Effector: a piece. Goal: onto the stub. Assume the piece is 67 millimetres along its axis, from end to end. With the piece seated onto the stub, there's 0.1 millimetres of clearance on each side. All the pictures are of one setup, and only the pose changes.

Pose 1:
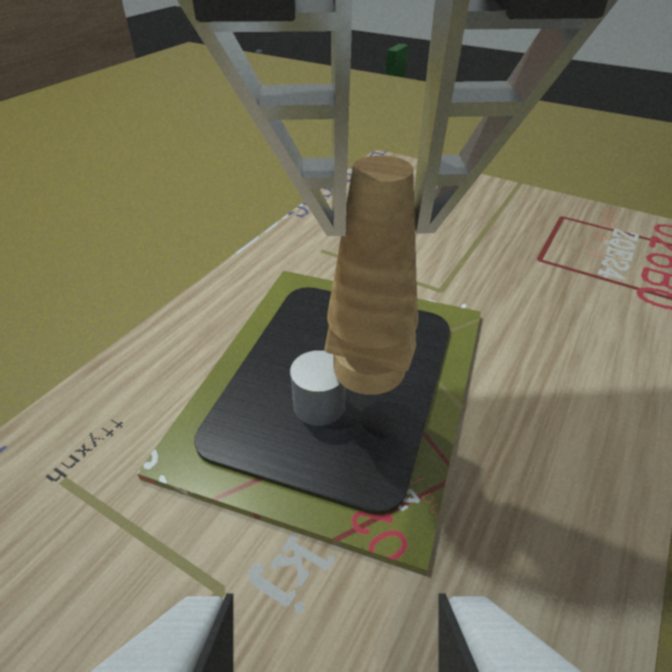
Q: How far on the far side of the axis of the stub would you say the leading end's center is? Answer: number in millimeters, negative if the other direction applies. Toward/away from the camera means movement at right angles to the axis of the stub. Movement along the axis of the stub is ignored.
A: -1
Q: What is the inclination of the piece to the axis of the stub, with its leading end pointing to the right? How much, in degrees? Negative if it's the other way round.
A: 0
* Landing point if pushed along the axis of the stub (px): (368, 373)

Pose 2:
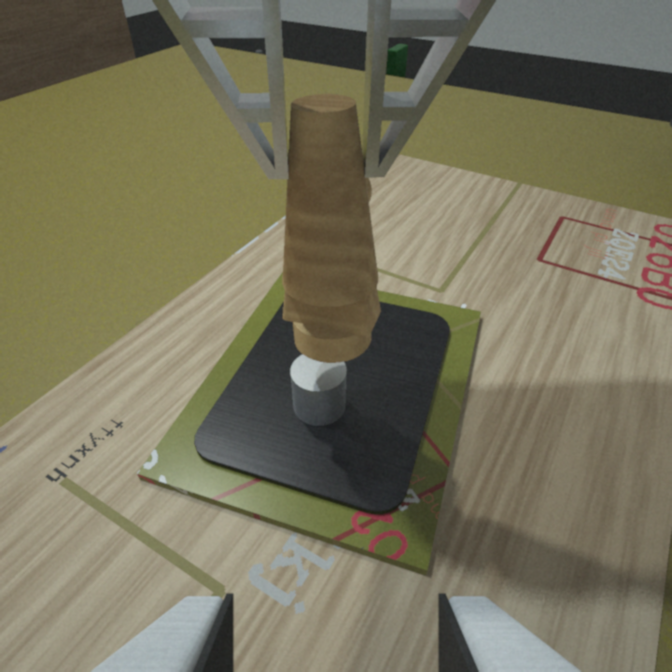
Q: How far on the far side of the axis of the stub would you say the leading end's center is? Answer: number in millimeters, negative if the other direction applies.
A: -2
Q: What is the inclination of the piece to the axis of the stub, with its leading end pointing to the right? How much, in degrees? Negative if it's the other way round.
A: 2
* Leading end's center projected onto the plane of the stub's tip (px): (332, 374)

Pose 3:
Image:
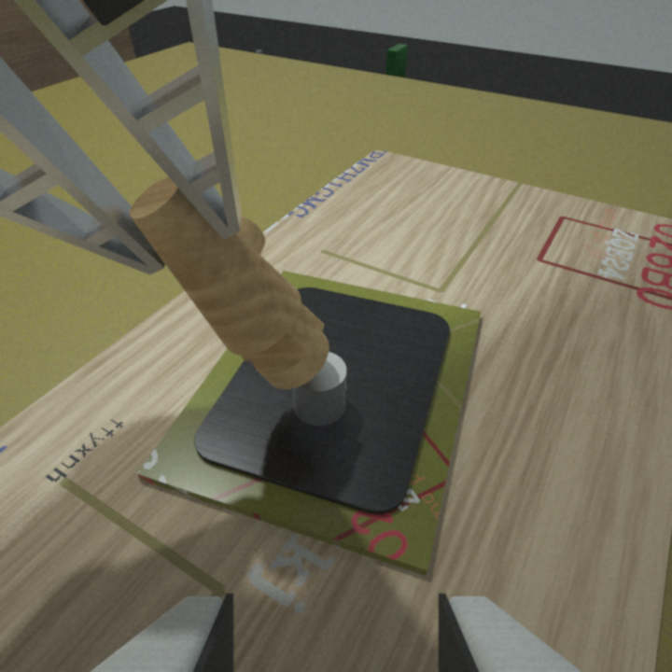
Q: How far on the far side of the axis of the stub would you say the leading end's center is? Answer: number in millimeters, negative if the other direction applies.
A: 1
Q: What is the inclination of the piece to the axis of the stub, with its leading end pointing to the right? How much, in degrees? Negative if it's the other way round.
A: 27
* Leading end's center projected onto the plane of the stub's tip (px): (298, 370)

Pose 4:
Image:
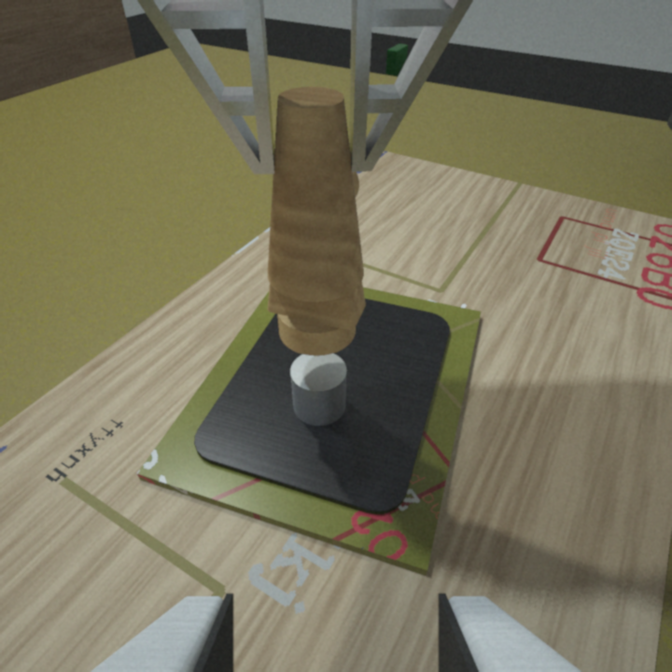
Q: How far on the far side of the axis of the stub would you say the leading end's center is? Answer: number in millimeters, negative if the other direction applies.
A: 0
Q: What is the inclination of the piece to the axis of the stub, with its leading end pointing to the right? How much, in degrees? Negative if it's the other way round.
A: 0
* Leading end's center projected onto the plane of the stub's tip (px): (318, 370)

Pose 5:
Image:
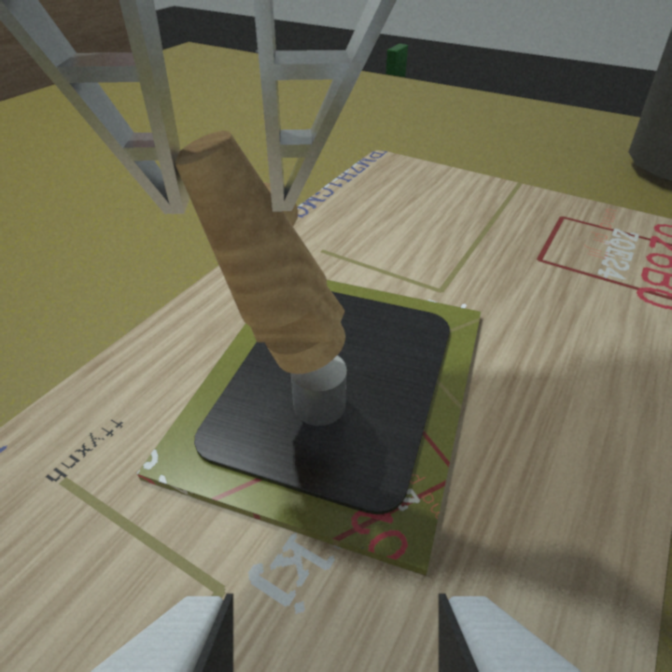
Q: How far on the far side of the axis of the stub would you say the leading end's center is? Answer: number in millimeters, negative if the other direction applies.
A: 0
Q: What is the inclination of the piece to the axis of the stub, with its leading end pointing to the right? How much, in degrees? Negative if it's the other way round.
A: 20
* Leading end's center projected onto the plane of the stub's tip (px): (311, 370)

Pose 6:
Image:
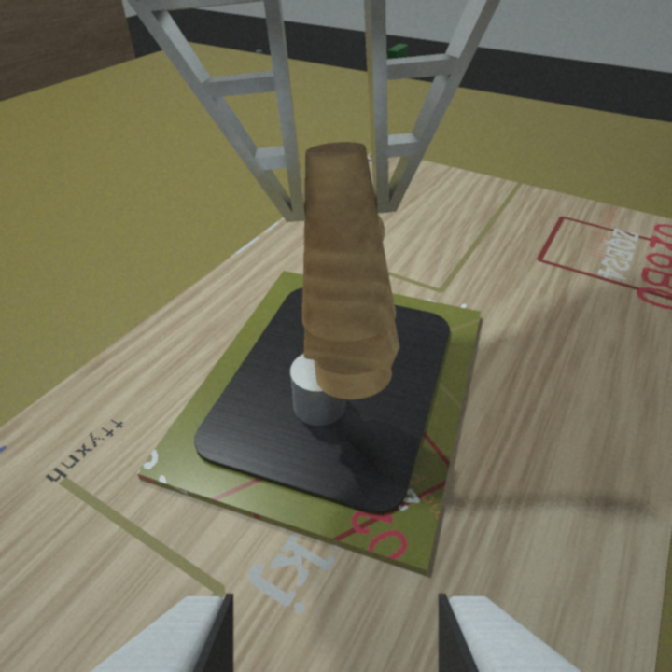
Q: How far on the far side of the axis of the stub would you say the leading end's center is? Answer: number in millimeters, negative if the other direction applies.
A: -8
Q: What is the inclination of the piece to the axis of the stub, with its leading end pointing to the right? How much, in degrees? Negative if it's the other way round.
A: 5
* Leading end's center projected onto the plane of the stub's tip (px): (353, 389)

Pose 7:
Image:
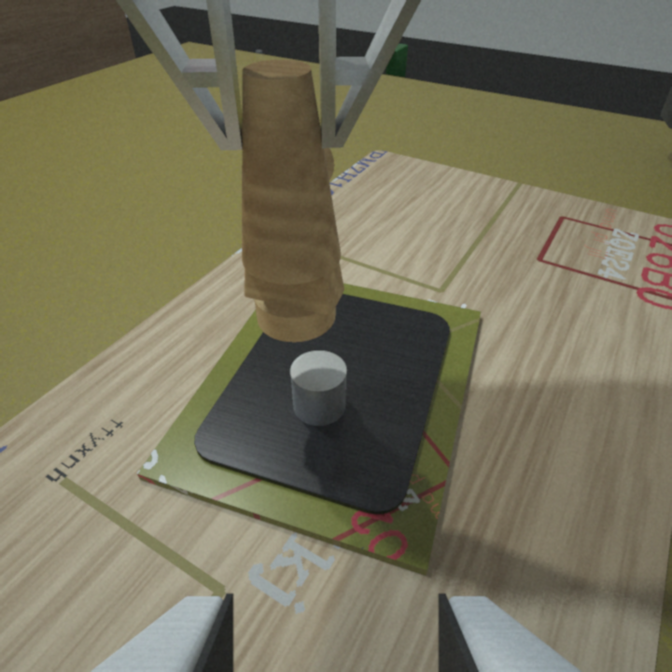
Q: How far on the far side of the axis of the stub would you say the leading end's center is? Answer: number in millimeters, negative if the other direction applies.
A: 0
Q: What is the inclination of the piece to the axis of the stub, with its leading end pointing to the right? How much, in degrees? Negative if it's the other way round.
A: 1
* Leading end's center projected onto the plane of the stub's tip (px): (299, 370)

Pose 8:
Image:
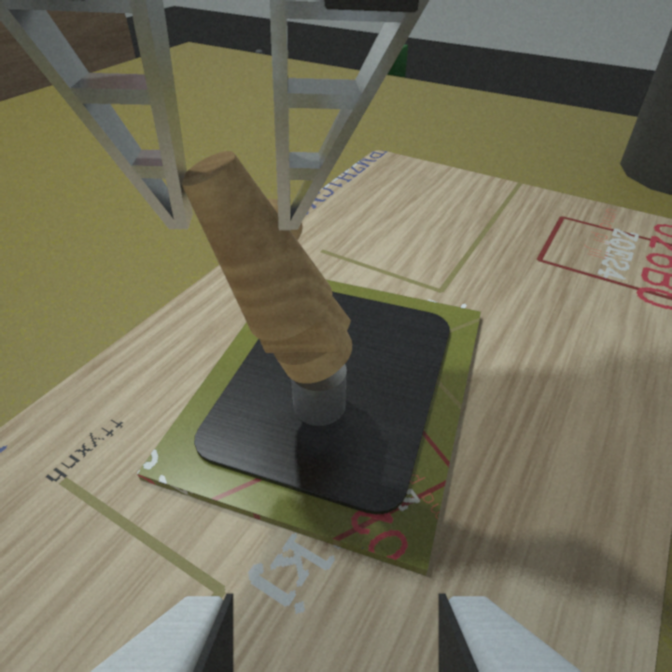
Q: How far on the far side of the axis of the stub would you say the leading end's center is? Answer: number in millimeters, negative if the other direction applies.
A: 0
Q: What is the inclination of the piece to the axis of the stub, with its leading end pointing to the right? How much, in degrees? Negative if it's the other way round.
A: 21
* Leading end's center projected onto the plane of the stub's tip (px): (318, 370)
